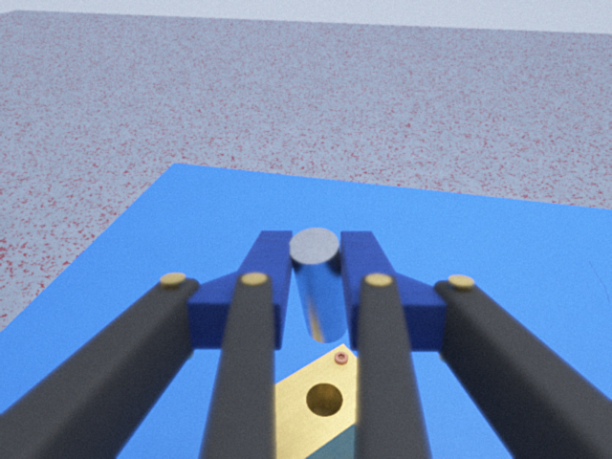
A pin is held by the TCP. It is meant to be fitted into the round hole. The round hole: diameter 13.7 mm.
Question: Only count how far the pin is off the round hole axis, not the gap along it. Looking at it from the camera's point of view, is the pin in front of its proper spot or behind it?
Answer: front

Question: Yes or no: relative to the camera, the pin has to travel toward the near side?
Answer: No

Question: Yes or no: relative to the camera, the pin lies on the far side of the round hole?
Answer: No

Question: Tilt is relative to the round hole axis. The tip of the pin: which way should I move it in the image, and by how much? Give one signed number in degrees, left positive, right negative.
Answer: 6°

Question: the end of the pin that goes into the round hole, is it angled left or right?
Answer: right

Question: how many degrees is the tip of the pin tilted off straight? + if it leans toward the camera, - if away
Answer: -8°

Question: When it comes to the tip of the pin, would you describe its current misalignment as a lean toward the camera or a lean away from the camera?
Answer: Away

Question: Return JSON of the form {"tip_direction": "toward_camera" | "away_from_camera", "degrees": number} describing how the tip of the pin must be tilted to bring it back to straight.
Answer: {"tip_direction": "toward_camera", "degrees": 8}
